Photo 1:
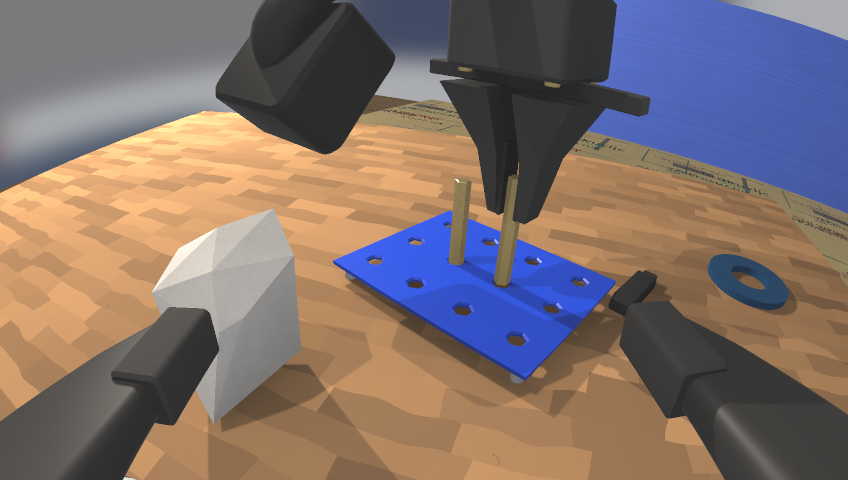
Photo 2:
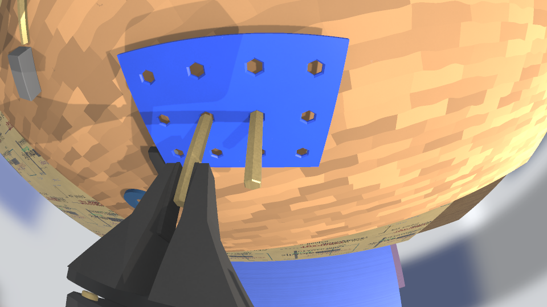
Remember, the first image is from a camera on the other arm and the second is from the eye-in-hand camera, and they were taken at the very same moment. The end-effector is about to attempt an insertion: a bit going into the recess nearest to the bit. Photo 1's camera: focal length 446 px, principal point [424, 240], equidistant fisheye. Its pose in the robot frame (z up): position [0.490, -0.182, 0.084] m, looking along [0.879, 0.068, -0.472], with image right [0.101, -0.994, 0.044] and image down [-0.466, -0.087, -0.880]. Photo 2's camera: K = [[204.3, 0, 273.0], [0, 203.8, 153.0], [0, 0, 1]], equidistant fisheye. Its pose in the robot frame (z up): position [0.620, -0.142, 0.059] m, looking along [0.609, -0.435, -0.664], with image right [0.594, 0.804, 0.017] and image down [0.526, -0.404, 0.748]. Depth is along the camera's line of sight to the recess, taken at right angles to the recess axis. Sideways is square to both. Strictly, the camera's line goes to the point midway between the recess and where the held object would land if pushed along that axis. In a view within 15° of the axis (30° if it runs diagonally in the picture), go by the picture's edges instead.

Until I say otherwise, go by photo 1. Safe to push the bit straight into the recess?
Yes. It's lined up and straight, so slide it straight in.
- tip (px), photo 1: [501, 282]
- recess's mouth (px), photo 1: [501, 282]
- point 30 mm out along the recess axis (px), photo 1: [511, 219]
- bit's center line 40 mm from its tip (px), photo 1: [514, 195]
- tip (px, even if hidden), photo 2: [206, 118]
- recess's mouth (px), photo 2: [206, 118]
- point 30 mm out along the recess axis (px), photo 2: [191, 165]
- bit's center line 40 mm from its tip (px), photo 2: [186, 187]
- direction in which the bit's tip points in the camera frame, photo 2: [-0.02, -0.75, 0.66]
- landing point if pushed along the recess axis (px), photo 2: [206, 118]
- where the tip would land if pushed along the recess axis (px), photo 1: [501, 282]
